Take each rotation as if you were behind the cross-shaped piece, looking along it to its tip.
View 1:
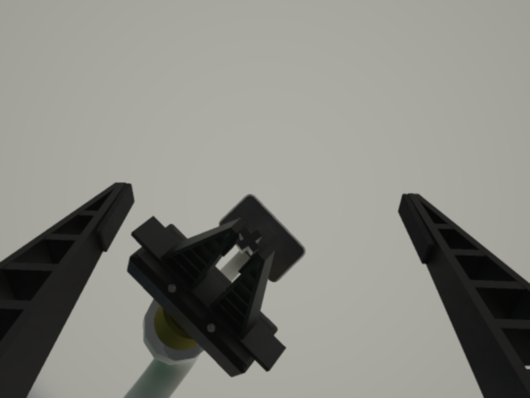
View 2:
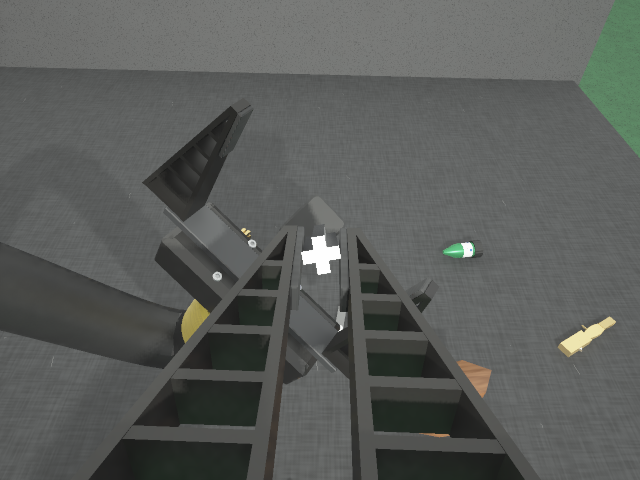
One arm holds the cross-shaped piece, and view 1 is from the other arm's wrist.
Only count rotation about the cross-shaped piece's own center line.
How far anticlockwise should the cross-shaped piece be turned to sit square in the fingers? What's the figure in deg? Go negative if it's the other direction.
-12
